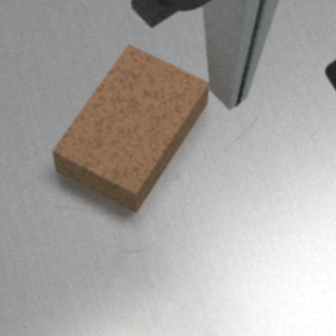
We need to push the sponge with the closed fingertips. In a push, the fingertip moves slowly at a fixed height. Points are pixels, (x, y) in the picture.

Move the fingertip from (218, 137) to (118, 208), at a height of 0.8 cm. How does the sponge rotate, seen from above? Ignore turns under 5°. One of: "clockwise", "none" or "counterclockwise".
clockwise
